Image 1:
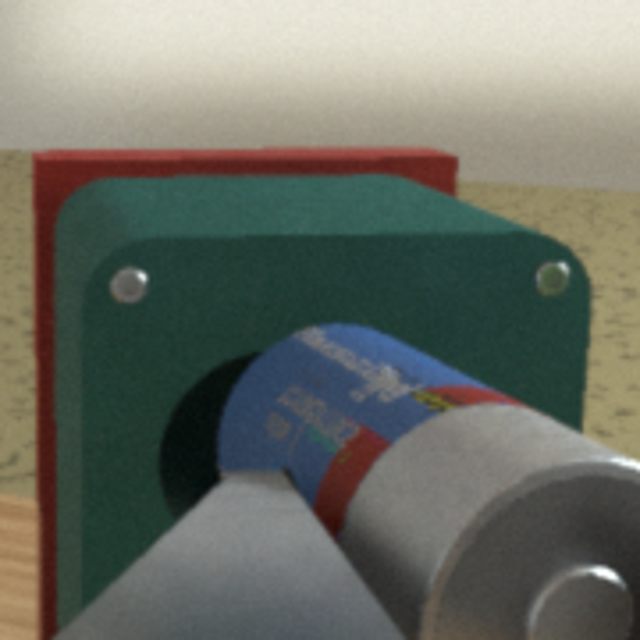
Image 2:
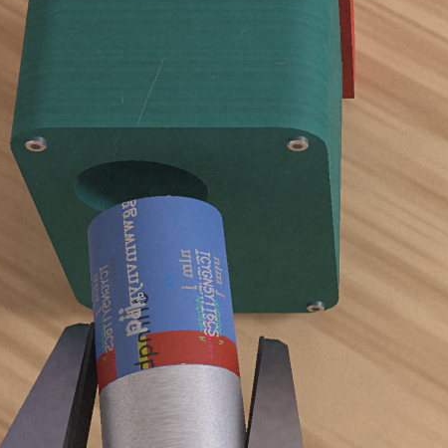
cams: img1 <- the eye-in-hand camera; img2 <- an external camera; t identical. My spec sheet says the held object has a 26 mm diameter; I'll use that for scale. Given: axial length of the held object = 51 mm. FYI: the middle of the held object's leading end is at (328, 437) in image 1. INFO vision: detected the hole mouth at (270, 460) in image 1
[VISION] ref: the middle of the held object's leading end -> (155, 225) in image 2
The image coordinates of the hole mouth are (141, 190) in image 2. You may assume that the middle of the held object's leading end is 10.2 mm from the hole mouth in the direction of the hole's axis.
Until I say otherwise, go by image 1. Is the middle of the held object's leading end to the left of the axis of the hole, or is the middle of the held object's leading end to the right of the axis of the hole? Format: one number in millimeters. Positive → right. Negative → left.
+4.3

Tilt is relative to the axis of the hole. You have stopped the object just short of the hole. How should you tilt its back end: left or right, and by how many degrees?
Left, 9°

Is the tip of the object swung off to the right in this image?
No.

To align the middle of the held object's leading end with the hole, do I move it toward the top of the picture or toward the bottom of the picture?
Down
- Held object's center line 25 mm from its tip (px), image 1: (429, 512)
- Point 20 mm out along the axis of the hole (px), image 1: (308, 518)
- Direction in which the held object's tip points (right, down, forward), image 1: [-0.24, -0.23, 0.94]
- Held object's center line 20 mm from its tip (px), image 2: (163, 320)
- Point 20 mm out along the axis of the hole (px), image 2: (133, 283)
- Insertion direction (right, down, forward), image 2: [0.01, -0.86, 0.50]
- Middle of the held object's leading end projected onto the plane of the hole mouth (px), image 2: (158, 178)
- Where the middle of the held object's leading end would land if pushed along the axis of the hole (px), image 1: (307, 412)

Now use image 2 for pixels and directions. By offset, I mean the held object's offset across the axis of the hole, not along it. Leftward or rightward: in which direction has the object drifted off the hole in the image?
Rightward

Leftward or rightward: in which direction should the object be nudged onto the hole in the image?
Leftward
